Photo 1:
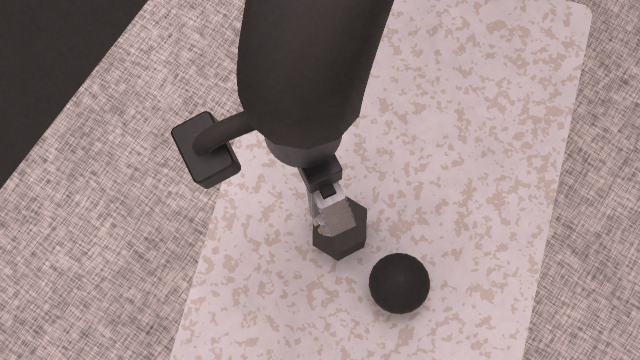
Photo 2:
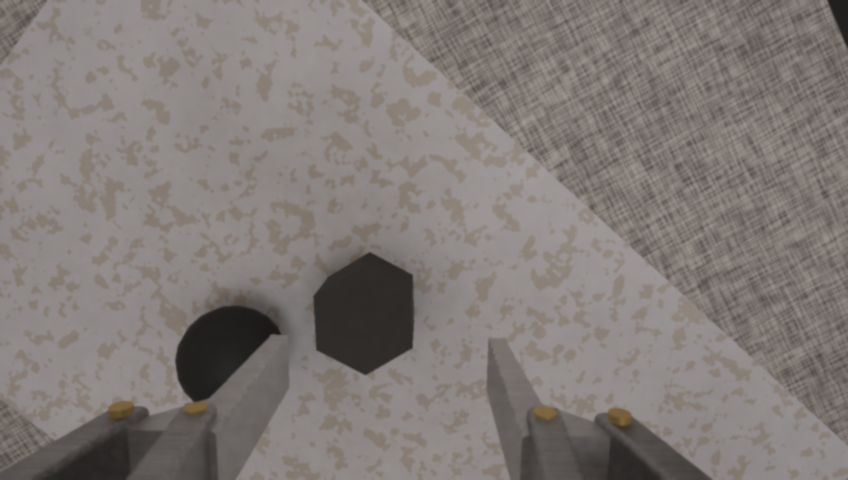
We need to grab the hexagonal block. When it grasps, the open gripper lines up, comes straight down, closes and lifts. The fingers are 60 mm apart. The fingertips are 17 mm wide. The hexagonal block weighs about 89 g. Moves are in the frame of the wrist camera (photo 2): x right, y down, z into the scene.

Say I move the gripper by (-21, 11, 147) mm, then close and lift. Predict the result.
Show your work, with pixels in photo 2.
Open fingertips: (317, 322) and (421, 323)
Their height above the table: 16 mm
Way in: clear.
The fingers overlap it by 28 mm from their tips.
Width at the pads: 50 mm
Once gripped, the pads press on it head-on.
Weight: about 89 g
Center of mass: (367, 310), 10 mm horizontally from the middle of where it's gripped
The pads can hold that.
Answer: It's held firmly, and lifts cleanly.
